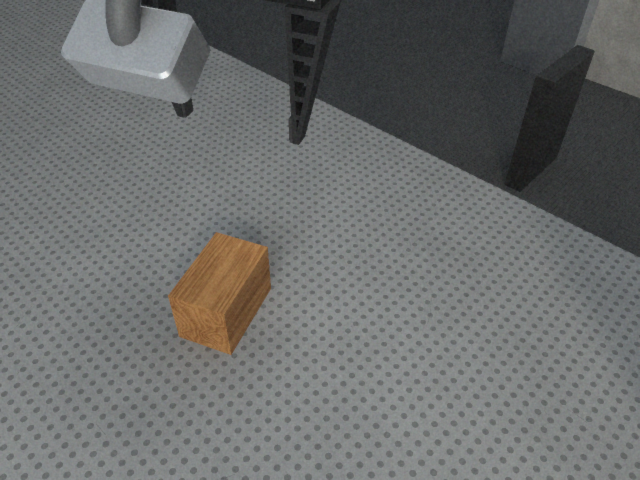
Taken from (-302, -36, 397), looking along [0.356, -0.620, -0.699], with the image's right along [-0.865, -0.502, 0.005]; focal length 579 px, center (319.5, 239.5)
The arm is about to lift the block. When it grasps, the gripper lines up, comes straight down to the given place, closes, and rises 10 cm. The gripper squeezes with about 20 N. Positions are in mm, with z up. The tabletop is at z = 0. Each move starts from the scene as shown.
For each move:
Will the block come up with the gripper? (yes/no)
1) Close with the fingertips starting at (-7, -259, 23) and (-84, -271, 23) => no
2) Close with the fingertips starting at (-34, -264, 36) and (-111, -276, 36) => yes
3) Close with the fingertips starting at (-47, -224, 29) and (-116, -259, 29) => yes
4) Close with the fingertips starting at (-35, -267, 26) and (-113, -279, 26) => yes
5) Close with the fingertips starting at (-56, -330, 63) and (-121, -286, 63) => no
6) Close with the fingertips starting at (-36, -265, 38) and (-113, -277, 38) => yes
